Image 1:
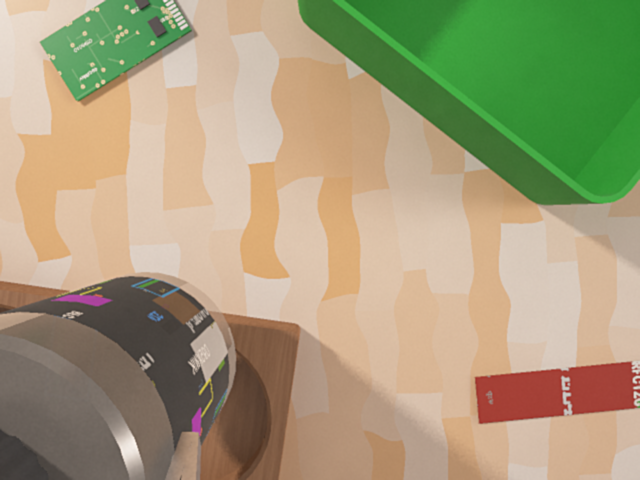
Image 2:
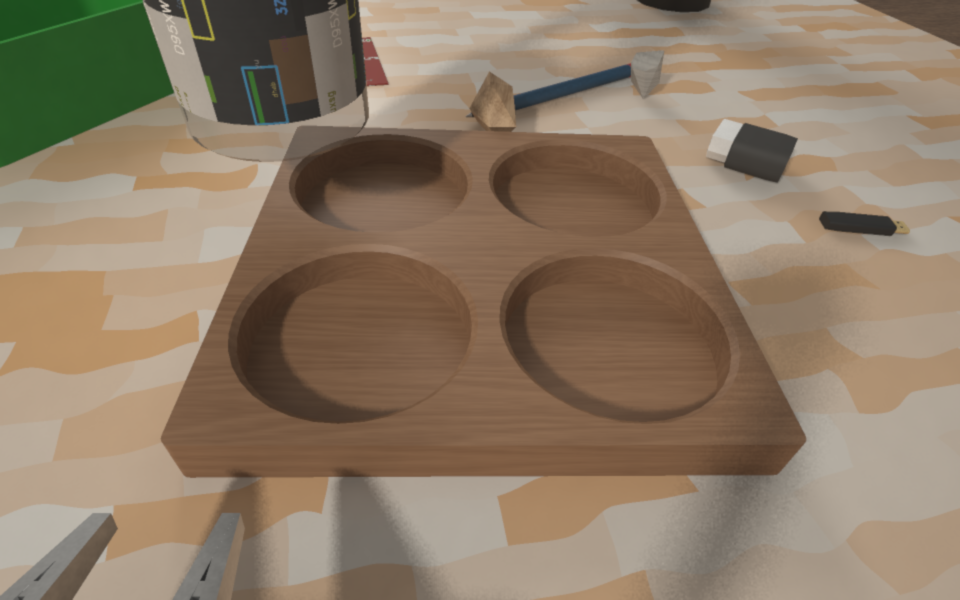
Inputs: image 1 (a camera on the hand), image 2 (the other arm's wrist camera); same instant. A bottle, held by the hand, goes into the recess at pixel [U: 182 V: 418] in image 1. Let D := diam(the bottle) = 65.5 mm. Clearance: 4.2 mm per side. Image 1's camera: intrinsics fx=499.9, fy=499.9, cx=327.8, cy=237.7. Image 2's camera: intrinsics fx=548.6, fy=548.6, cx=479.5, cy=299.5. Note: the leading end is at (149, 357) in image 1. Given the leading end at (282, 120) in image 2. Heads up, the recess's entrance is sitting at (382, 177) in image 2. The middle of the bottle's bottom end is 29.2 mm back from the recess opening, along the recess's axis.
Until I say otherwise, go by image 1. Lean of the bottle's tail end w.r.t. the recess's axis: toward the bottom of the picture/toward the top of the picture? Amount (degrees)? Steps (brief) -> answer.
Leading end at (149, 357)
50 mm back along its center line: (85, 410)
If it were straight, that would be at (85, 410)
The difference has a component of 0.0 px toward the bottom of the picture
At about 3.55 px/mm, that's 0.0 / 3.55 = 0.0 mm
Its tail end leans asin(0.0 / 50) = 0° that way
Answer: 0 degrees
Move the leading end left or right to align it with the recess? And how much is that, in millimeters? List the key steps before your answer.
Leading end at (149, 357), recess at (182, 418)
Gap along the axis ≈ 29.2 mm
Pushed straight in, it lands at (173, 338)
Its miss has a component of 7.6 px left
Scale that way ≈ 2.29 px/mm
Offset = 7.6 / 2.29 = 3.3 mm
Answer: right, 3.3 mm
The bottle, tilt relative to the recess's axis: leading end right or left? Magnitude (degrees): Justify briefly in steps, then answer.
Leading end at (149, 357)
50 mm back along its center line: (85, 410)
If it were straight, that would be at (85, 410)
The difference has a component of 0.0 px left
At about 3.62 px/mm, that's 0.0 / 3.62 = 0.0 mm
Its tail end leans asin(0.0 / 50) = 0° that way
Answer: 0 degrees
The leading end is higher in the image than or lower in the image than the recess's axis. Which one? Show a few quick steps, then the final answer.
Leading end at (149, 357), recess at (182, 418)
Gap along the axis ≈ 29.2 mm
Pushed straight in, it lands at (173, 338)
Its miss has a component of 80.5 px toward the top of the picture
Scale that way ≈ 2.25 px/mm
Offset = 80.5 / 2.25 = 35.8 mm
Answer: higher
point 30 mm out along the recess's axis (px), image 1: (159, 451)
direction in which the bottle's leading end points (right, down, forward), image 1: [0.00, -0.05, 1.00]
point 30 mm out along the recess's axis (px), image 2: (376, 111)
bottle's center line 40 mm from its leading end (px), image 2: (257, 5)
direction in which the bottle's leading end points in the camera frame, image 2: [-0.05, 0.72, 0.70]
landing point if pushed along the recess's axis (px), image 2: (296, 186)
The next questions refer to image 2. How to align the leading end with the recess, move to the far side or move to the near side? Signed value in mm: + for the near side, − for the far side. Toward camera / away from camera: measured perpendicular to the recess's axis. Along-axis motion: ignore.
-0.4
